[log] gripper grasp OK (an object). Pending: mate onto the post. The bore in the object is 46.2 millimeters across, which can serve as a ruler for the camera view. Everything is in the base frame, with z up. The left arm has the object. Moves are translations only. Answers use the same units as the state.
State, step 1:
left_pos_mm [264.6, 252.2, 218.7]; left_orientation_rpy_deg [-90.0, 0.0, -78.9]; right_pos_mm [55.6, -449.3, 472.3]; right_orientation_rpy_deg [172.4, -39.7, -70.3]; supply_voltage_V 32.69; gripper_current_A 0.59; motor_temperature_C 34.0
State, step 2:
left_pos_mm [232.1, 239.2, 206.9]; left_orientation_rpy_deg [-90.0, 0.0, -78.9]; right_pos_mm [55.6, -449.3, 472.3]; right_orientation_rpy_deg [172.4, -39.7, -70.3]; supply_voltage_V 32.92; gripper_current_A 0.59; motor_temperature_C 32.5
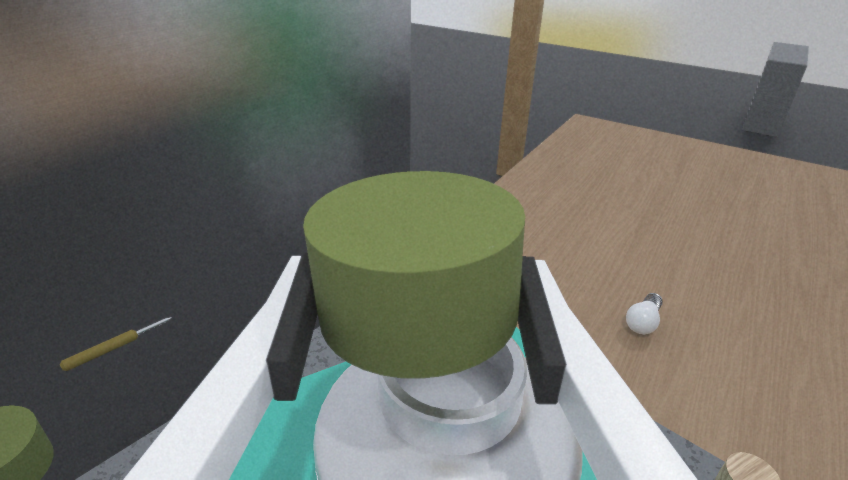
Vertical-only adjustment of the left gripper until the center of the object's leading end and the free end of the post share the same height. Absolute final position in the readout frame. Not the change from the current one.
[232.1, 239.2, 179.6]
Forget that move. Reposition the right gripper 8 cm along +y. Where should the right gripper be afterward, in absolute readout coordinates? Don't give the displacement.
[55.6, -369.3, 472.3]
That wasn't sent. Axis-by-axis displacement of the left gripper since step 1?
[-32.5, -13.0, -11.8]
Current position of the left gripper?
[232.1, 239.2, 206.9]
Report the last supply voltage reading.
32.92 V
